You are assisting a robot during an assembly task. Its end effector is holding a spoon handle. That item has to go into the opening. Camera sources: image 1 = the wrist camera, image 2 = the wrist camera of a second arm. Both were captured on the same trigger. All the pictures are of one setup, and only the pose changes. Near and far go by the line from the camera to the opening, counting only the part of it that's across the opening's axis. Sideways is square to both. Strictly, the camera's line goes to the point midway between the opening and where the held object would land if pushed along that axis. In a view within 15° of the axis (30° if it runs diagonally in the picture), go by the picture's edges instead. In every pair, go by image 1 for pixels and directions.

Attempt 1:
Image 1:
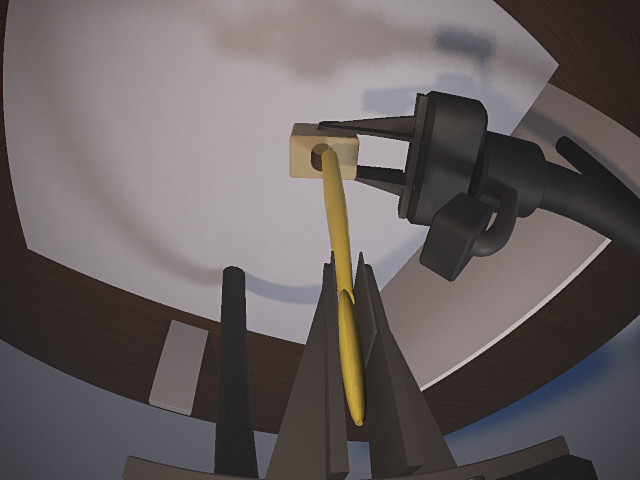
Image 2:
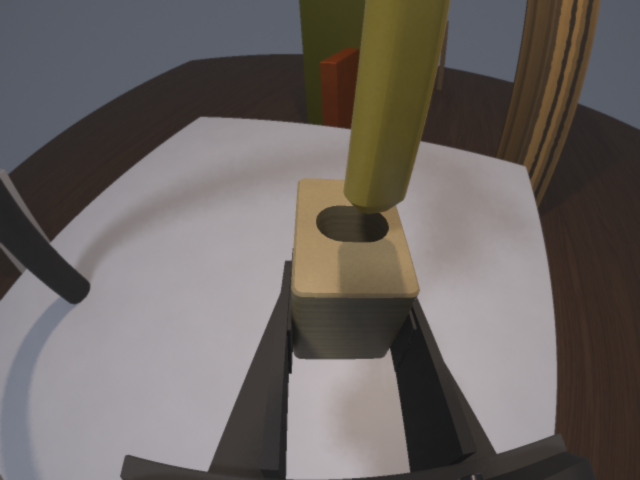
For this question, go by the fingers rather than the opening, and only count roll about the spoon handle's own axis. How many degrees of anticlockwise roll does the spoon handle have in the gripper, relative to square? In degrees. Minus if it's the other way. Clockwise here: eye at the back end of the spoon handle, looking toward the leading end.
15
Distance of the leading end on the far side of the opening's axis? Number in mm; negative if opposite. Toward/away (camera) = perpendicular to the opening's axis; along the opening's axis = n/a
-2.4
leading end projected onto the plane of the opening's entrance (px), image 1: [329, 153]
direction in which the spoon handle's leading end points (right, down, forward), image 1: [-0.01, -0.58, 0.82]
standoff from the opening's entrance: 10.6 mm

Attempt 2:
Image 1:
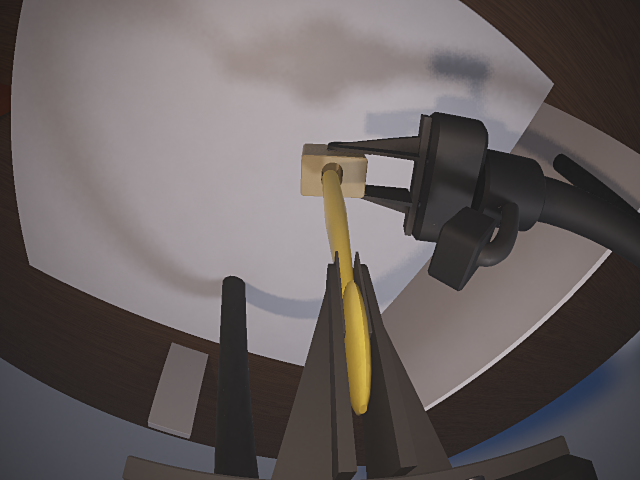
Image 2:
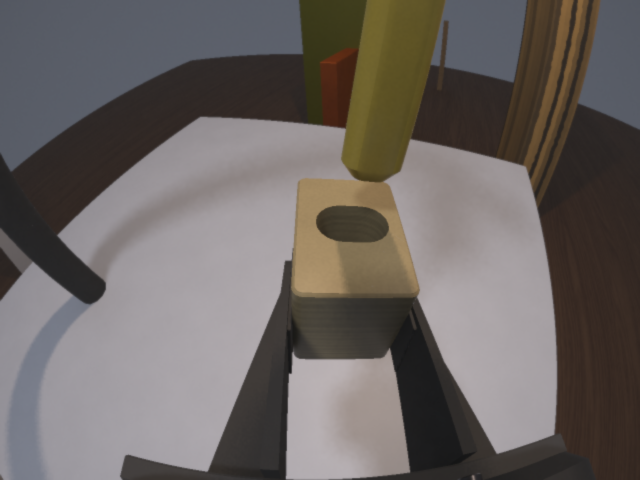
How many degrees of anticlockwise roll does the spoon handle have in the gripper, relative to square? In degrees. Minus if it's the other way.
1
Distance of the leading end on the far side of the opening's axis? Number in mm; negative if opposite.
-3.0
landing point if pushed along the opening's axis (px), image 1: [328, 172]
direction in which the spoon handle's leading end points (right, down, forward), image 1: [-0.02, -0.46, 0.89]
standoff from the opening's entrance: 14.7 mm

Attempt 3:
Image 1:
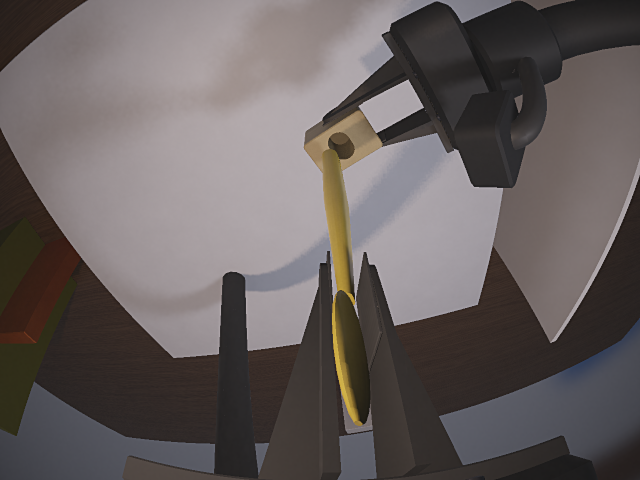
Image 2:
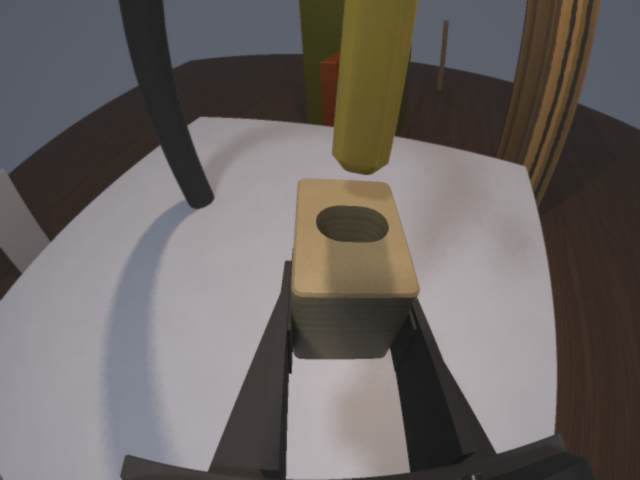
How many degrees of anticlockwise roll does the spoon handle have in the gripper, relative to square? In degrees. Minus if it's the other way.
24
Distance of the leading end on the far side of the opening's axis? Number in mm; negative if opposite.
2.6
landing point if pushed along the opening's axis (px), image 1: [330, 151]
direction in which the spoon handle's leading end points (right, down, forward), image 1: [-0.01, -0.58, 0.81]
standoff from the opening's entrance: 12.9 mm

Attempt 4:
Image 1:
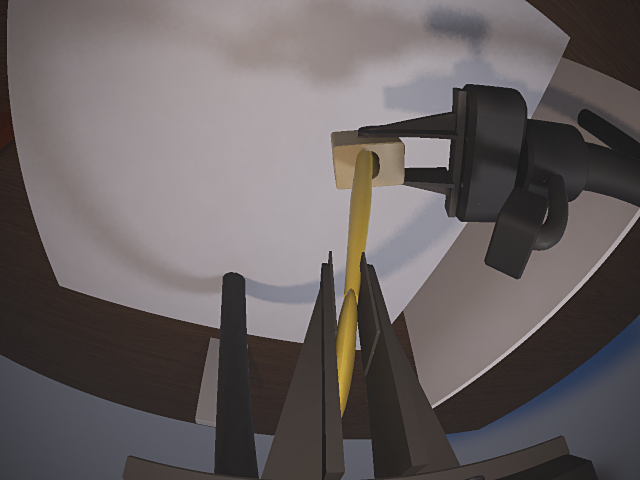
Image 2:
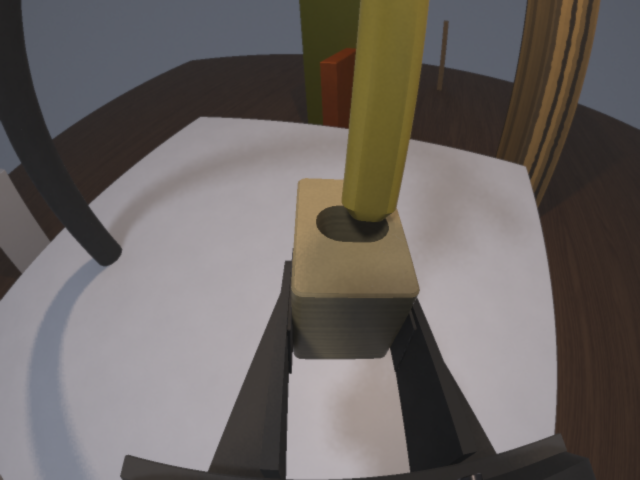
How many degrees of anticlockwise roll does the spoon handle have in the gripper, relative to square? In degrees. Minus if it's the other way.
3
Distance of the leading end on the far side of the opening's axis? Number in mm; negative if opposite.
-5.0
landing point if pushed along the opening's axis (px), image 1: [364, 159]
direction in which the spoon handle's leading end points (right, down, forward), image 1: [0.15, -0.57, 0.81]
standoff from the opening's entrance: 0.7 mm
